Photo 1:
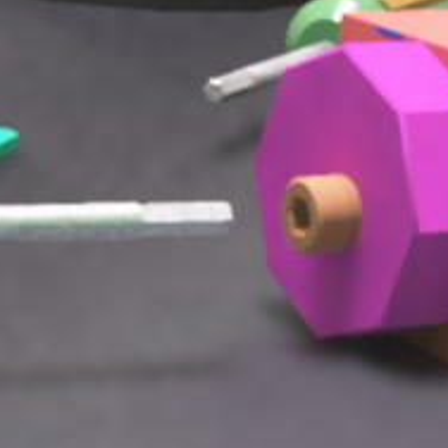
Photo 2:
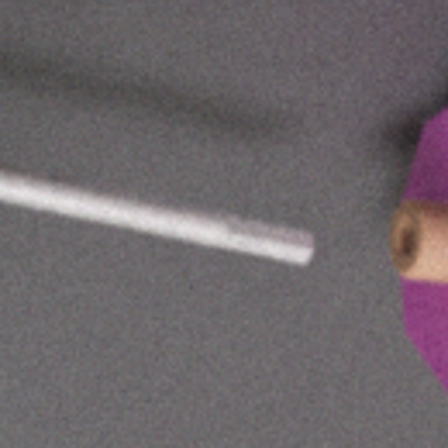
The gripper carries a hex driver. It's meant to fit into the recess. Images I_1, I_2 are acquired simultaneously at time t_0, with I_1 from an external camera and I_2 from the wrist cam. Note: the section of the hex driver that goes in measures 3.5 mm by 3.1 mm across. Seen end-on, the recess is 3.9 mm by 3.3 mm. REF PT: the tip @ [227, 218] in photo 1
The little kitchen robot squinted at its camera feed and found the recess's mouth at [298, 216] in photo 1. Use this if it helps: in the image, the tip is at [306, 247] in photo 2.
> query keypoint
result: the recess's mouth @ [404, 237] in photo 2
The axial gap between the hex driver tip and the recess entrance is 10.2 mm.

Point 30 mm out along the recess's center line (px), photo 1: [42, 234]
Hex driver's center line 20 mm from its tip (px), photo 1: [41, 223]
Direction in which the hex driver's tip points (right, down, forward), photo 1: [0.90, -0.06, 0.44]
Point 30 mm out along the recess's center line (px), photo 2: [128, 202]
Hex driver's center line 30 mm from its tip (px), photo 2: [38, 189]
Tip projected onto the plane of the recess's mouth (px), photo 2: [398, 258]
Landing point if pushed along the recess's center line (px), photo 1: [311, 212]
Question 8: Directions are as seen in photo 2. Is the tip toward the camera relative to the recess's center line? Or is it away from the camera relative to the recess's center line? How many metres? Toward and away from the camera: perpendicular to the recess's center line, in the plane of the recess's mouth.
Away, 0.0010 m
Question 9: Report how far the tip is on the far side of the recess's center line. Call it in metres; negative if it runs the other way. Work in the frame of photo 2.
+0.0010
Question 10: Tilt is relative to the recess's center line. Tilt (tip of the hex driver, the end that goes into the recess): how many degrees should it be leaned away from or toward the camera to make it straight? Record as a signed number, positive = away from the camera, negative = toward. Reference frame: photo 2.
-5°
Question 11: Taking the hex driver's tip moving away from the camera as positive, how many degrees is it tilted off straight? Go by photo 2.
5°
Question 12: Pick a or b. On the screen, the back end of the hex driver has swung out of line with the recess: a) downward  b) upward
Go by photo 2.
b
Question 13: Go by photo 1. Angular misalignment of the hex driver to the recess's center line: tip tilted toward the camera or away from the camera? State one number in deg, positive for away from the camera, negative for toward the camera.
-7
